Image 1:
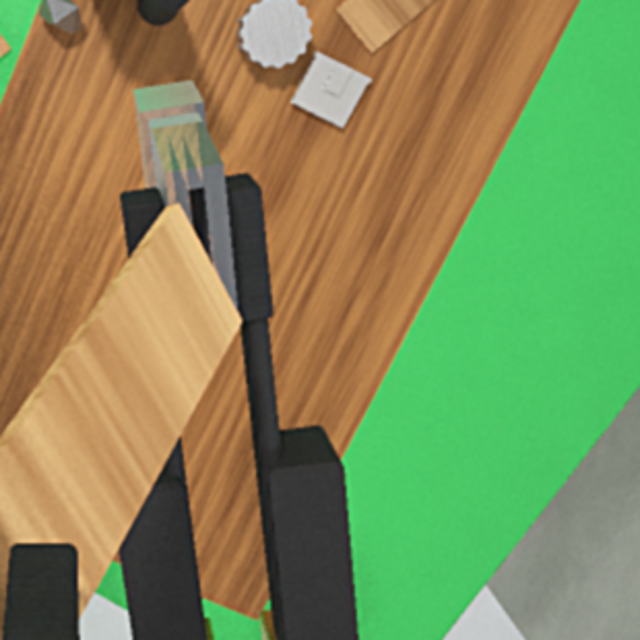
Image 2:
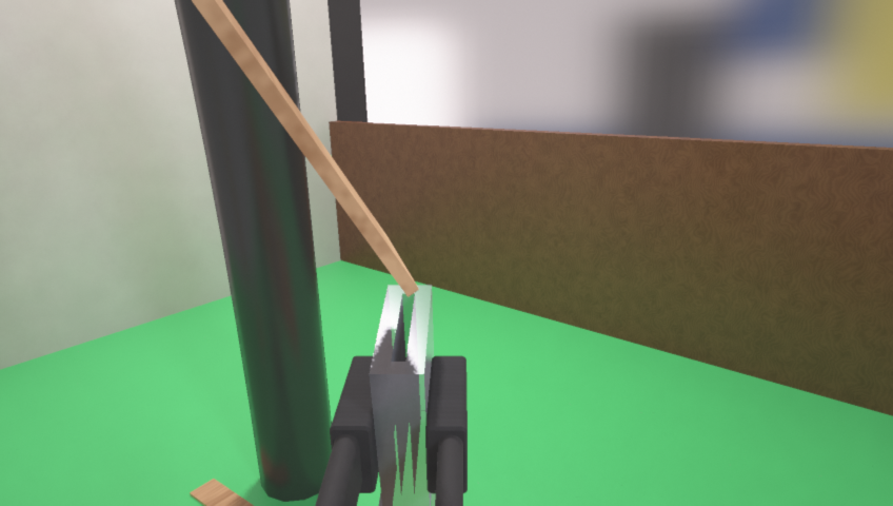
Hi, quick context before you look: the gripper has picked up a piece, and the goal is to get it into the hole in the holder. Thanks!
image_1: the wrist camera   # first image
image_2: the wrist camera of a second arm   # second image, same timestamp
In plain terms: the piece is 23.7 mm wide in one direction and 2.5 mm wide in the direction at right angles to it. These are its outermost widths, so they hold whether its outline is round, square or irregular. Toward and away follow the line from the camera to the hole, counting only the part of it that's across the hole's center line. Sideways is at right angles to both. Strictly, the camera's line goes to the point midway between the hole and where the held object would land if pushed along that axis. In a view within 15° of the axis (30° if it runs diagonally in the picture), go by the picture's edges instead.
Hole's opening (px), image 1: x=203, y=253
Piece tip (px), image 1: x=205, y=264
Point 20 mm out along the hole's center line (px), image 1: x=217, y=295
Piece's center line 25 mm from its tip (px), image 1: x=152, y=348
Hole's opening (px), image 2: x=404, y=324
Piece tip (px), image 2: x=397, y=265
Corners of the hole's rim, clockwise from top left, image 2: x=402, y=293, x=415, y=293, x=406, y=361, x=390, y=361
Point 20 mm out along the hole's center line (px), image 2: x=398, y=238
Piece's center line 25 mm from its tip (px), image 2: x=327, y=166
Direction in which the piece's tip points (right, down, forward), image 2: [0.46, 0.71, 0.53]
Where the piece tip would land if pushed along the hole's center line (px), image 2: x=400, y=317
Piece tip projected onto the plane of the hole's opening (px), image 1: x=196, y=239
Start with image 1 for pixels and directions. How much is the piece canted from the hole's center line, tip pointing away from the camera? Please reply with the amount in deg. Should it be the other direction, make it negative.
-3
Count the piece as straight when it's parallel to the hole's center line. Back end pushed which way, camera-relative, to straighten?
Toward the camera.
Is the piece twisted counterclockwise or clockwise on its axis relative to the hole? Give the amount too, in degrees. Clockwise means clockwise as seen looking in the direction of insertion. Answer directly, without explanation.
Counterclockwise, 21°
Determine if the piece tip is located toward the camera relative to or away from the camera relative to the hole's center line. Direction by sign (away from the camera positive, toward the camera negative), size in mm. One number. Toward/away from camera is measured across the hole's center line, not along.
-2.8
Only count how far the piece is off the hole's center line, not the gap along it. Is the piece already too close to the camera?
Yes
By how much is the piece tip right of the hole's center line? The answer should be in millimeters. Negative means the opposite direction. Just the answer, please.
-0.3
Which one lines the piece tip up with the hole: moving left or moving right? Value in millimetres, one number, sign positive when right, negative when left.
0.3
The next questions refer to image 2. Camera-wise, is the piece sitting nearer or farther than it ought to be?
farther
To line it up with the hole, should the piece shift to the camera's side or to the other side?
the camera's side
